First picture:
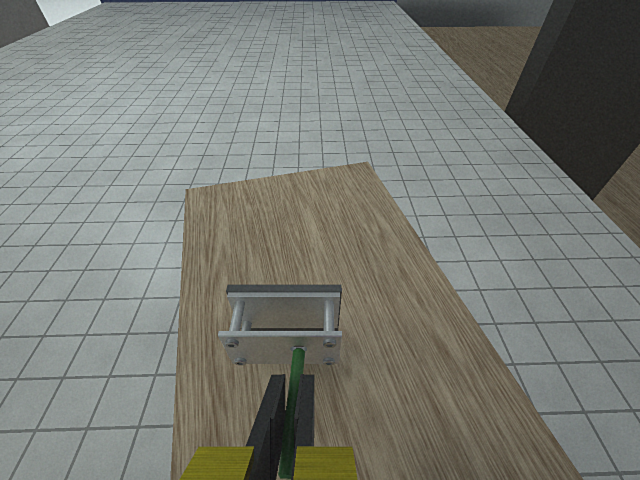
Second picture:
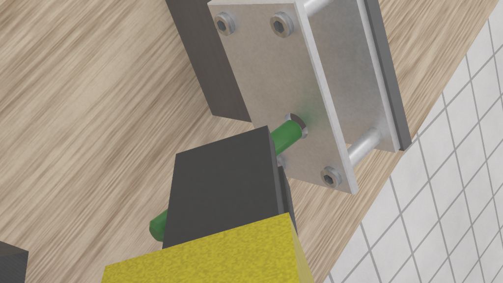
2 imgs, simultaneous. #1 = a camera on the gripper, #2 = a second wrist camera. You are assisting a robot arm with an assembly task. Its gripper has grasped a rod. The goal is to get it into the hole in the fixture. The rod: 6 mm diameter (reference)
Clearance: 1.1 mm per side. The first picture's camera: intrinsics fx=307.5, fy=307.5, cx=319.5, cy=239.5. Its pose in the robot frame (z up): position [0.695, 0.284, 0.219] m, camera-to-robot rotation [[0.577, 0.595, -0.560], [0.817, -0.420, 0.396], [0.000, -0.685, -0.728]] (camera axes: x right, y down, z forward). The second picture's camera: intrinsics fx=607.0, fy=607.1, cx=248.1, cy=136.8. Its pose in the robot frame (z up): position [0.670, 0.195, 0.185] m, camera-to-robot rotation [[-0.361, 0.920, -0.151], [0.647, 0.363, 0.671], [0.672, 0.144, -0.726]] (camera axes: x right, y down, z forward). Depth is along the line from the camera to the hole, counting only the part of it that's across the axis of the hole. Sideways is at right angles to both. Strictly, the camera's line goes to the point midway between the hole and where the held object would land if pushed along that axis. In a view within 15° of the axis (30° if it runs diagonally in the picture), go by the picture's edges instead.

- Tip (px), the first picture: (299, 349)
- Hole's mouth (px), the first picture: (298, 349)
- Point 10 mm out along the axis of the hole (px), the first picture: (297, 370)
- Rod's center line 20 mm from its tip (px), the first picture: (294, 393)
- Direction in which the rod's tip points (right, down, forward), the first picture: [0.06, -0.73, 0.68]
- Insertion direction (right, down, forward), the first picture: [0.00, -0.73, 0.69]
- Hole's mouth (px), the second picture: (295, 126)
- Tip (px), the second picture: (295, 127)
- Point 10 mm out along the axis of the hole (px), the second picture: (271, 146)
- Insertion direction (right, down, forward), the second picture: [0.67, -0.54, 0.51]
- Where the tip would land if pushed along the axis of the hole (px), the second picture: (296, 127)
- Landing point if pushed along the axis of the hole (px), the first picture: (299, 349)
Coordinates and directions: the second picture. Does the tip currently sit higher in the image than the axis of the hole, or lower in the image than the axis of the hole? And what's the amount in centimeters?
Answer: 0.0 cm
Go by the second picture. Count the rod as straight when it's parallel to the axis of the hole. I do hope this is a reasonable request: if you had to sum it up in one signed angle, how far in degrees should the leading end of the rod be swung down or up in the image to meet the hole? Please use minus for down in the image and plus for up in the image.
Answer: +2.7°
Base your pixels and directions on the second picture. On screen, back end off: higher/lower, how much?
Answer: Higher, 2.7°
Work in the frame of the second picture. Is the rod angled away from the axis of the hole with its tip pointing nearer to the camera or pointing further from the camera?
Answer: Further
